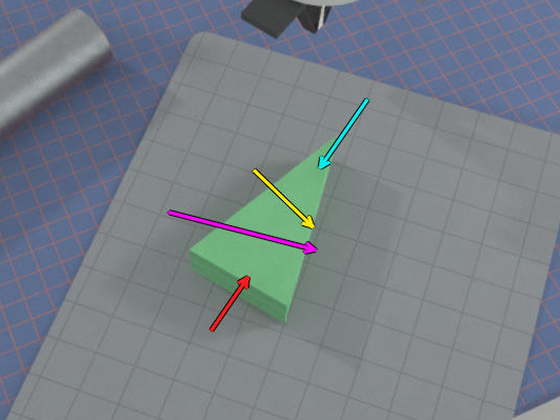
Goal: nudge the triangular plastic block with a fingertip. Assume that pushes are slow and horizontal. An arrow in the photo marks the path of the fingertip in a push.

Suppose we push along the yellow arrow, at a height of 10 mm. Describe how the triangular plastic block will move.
It slides, and turns clockwise by about 35° (seen from above).
